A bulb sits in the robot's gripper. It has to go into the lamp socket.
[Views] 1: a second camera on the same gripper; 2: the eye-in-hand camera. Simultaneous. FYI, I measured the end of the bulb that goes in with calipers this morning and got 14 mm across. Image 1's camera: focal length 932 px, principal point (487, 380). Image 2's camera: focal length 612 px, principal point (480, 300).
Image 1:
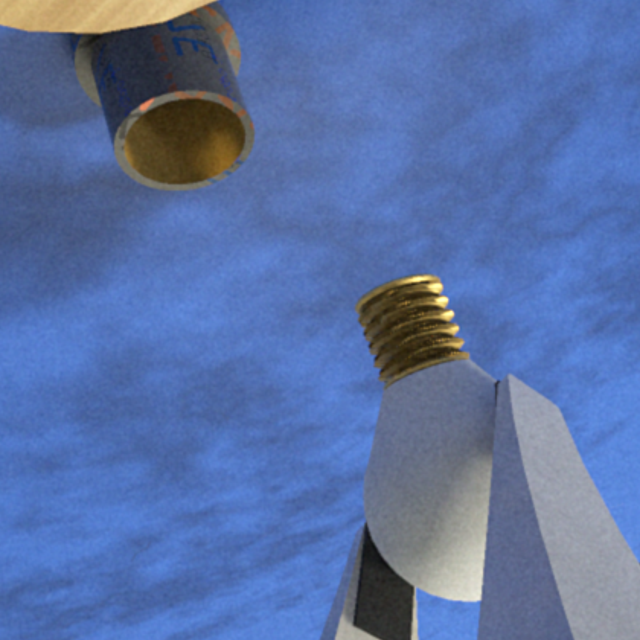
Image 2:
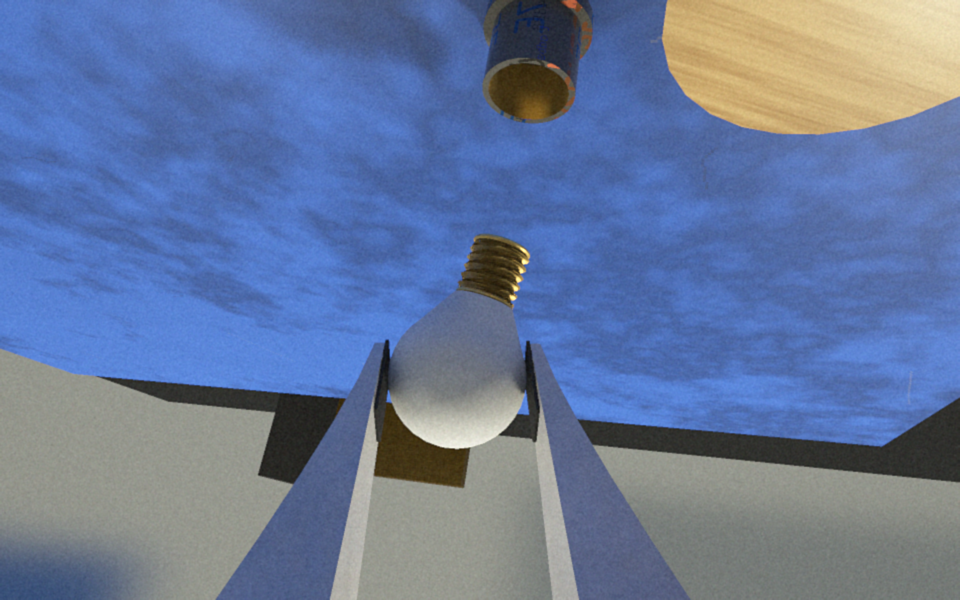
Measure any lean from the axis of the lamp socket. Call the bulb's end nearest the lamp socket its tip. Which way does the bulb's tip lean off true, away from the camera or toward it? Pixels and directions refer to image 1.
Toward
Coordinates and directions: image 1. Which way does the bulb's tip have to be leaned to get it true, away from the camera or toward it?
Away
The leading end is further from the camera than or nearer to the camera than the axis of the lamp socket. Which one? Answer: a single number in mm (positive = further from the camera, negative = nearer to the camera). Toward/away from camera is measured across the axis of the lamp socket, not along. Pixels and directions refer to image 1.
24
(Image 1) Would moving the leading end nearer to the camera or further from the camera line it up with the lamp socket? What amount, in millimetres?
Nearer, 24 mm
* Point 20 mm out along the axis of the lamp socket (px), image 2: (514, 181)
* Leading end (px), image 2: (502, 245)
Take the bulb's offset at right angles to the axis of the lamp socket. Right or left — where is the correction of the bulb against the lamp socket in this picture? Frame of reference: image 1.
Left
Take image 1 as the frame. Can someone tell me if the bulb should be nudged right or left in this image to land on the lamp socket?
It should be nudged left.
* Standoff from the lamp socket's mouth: 17 mm
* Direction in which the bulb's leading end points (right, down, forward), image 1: [-0.35, -0.92, 0.18]
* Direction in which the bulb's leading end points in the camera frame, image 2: [0.32, -0.93, 0.19]
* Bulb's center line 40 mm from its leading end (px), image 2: (445, 413)
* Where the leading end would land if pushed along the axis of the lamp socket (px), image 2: (512, 183)
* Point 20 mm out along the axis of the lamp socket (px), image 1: (225, 264)
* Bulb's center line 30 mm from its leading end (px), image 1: (465, 481)
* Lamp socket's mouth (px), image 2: (528, 92)
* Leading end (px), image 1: (396, 292)
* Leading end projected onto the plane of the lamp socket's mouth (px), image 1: (361, 206)
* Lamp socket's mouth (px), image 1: (186, 143)
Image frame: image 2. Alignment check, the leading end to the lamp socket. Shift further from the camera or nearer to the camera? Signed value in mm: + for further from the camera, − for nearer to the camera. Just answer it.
-32
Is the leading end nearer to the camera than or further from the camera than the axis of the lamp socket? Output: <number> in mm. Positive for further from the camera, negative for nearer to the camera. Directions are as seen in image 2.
32
